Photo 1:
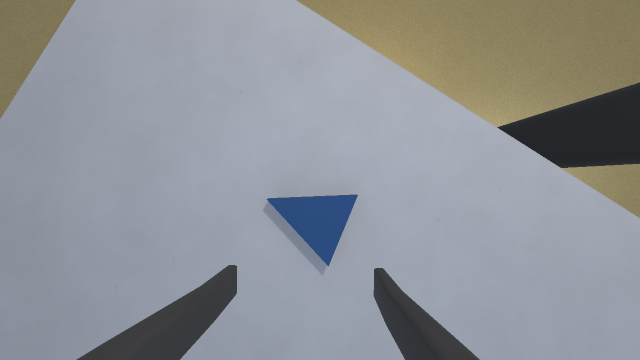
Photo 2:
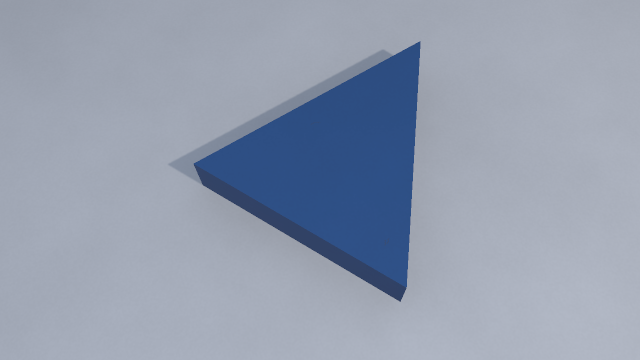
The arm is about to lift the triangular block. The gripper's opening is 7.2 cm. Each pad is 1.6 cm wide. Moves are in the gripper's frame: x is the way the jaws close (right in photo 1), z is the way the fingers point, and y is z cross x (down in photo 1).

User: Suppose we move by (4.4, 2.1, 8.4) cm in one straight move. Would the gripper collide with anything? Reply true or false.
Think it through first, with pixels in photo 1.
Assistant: Path of the gripper's tip: (305, 281) to (366, 272)
Height above the table: 12.5 cm to 4.1 cm
Nothing is in the way.
Answer: false
